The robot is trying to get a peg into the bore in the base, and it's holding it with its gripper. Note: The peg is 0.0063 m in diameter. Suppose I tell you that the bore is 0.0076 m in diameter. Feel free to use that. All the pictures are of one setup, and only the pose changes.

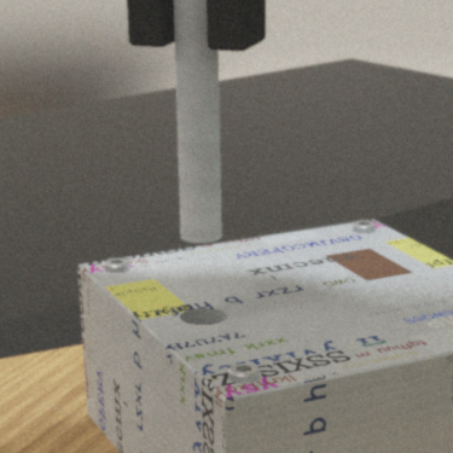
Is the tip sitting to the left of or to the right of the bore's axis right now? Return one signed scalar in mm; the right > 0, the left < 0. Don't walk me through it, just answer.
0.0
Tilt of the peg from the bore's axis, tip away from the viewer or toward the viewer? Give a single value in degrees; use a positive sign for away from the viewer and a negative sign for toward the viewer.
0
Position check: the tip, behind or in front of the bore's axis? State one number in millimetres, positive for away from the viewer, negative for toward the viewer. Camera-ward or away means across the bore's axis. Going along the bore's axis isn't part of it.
0.0
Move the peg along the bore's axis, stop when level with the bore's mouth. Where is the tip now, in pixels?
(203, 316)
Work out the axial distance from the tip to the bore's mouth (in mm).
13.3 mm

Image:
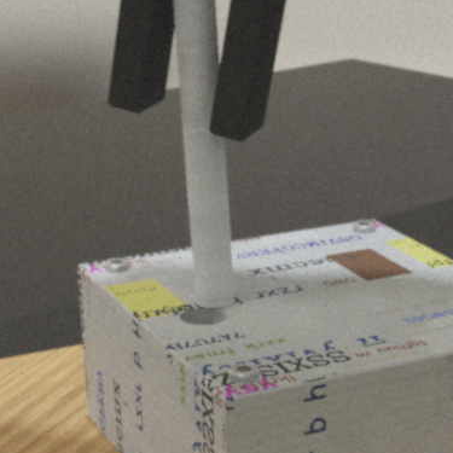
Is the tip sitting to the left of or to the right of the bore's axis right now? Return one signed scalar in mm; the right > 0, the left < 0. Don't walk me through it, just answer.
+2.0
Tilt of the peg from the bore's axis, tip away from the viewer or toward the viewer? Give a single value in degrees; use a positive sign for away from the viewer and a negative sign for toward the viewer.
-1
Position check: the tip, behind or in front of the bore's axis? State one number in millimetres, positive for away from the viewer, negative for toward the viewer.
+6.1
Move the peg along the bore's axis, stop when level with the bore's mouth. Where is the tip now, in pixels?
(215, 302)
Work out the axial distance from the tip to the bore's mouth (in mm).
0.3 mm
